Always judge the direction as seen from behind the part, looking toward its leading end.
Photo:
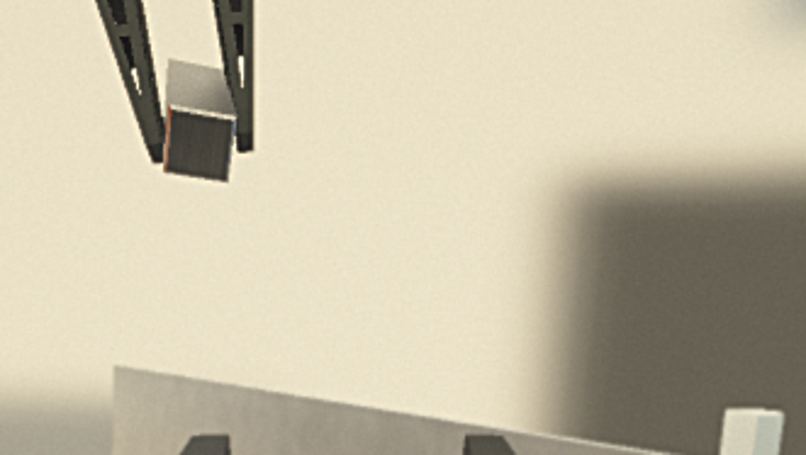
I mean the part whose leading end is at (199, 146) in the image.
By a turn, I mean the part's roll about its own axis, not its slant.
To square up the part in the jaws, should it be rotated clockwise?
Yes
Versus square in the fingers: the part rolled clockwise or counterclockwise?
Counterclockwise
